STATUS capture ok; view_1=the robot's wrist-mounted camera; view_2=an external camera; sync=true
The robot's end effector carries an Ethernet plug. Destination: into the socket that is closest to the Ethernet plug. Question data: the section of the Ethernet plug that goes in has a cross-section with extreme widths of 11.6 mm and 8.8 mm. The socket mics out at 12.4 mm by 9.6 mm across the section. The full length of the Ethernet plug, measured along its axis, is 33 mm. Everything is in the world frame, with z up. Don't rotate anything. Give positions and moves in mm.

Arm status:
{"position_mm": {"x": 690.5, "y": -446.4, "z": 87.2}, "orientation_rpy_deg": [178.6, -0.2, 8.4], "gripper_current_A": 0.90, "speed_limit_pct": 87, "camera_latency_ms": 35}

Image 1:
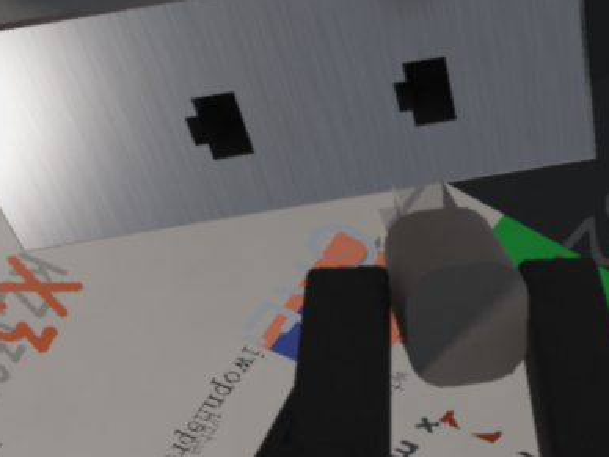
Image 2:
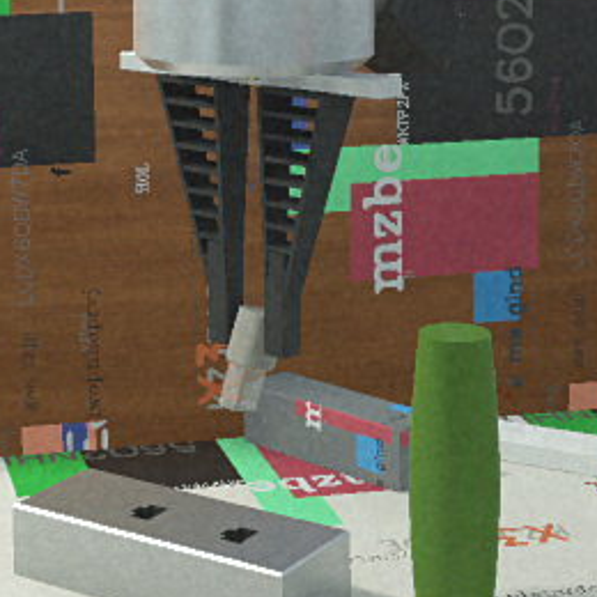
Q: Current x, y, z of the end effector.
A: {"x": 690.5, "y": -446.4, "z": 87.2}
